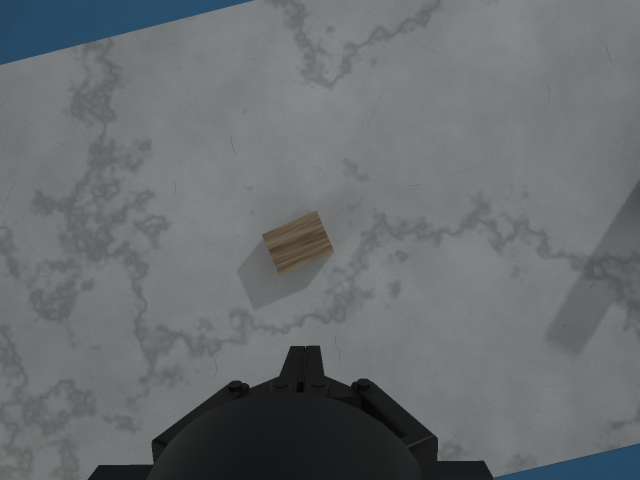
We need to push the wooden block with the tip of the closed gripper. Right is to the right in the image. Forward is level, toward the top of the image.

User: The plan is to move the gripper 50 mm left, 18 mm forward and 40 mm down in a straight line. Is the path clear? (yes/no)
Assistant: no
